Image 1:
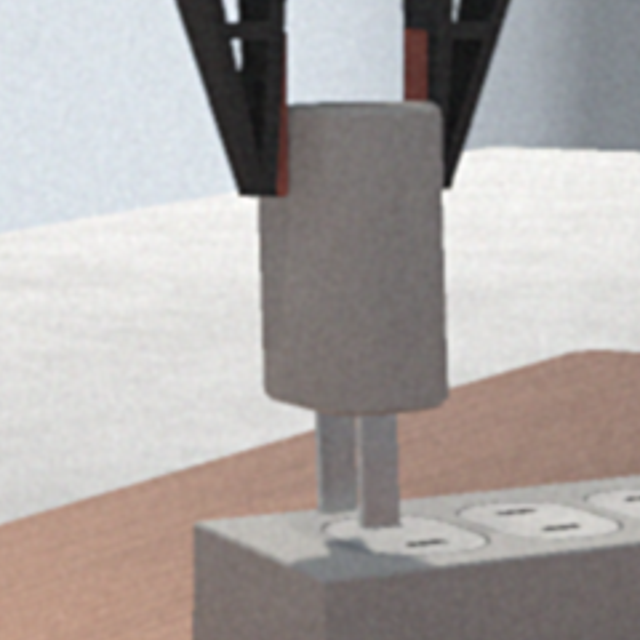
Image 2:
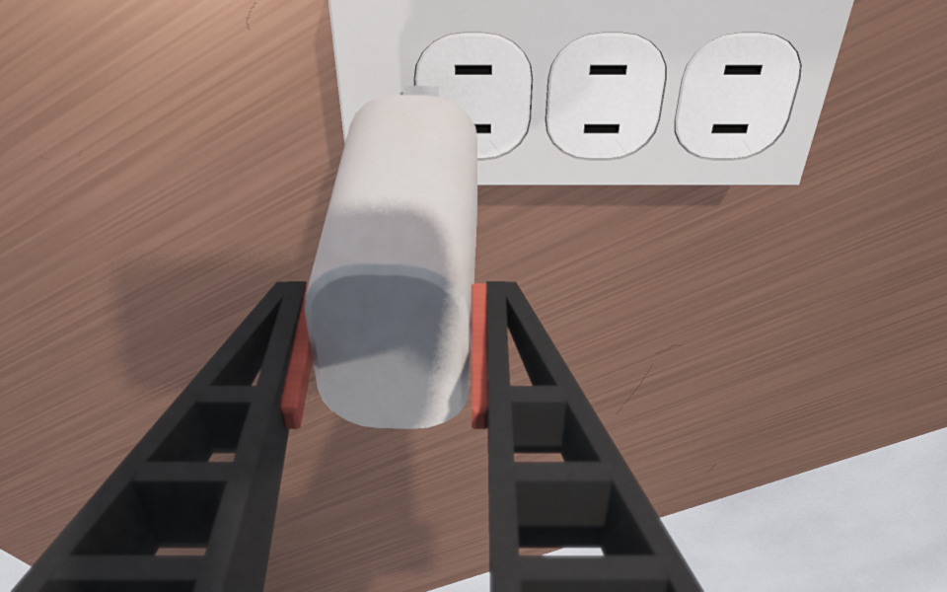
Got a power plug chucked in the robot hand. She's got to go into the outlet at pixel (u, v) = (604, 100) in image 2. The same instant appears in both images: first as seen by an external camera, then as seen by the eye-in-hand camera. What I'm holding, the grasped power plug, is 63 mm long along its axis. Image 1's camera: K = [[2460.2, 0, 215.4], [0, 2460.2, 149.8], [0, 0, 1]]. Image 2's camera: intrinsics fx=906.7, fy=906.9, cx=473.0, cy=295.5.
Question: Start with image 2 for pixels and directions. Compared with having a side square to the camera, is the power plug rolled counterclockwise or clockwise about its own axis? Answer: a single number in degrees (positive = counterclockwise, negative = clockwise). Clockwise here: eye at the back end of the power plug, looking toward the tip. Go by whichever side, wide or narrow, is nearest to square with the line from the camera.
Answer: 9
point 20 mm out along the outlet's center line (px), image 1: (540, 395)

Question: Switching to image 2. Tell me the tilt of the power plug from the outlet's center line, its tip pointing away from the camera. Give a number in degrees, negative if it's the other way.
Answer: 2
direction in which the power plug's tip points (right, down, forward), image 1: [0.04, 1.00, 0.06]
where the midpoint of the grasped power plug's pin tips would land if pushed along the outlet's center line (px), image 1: (358, 543)
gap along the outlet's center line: 3.6 mm

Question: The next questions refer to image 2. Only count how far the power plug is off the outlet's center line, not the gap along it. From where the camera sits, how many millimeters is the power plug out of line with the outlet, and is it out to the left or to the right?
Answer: 34.4 mm, to the left

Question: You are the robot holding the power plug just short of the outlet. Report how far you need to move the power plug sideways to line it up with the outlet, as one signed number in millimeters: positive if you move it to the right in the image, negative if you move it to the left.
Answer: +34.4 mm
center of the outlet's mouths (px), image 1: (538, 519)
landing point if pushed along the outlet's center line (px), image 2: (424, 109)
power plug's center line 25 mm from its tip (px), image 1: (353, 357)
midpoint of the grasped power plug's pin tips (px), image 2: (423, 119)
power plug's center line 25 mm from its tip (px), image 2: (412, 195)

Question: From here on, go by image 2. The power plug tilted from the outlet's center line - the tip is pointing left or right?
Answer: right
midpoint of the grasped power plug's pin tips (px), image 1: (358, 519)

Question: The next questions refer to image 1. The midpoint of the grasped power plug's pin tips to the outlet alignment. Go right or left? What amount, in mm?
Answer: right, 27.9 mm

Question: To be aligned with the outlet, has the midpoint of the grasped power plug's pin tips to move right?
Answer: yes
